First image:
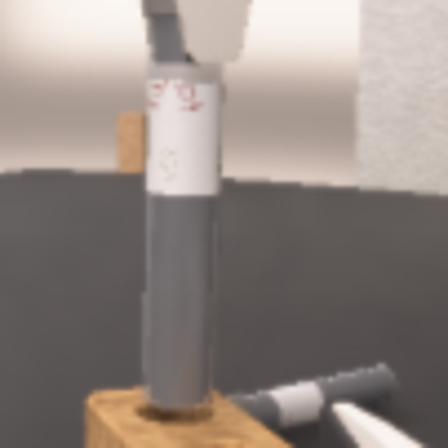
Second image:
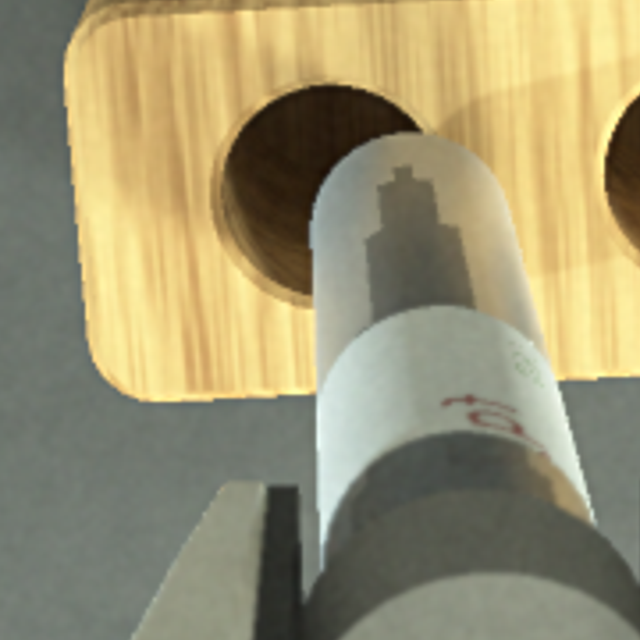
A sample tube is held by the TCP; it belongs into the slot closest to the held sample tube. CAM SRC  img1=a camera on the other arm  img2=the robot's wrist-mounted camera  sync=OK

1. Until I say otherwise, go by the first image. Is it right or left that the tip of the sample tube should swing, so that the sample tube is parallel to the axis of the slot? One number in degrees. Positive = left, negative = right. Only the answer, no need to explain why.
-0.4
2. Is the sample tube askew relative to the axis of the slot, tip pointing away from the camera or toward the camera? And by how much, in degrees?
1.2° away
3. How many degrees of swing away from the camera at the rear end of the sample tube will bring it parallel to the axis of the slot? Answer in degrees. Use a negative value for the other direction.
1.2
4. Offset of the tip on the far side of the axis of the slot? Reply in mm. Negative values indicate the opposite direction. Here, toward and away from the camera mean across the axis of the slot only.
-6.2
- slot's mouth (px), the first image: [175, 411]
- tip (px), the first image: [177, 401]
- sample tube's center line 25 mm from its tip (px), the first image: [181, 289]
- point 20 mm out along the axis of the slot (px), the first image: [177, 324]
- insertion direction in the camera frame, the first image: [0.00, 0.96, 0.27]
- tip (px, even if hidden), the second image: [410, 226]
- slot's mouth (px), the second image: [331, 195]
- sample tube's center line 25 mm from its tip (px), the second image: [425, 323]
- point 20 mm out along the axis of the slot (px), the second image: [329, 266]
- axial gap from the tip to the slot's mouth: 4.2 mm
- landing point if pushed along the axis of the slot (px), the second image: [409, 211]
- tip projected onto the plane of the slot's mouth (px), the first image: [177, 419]
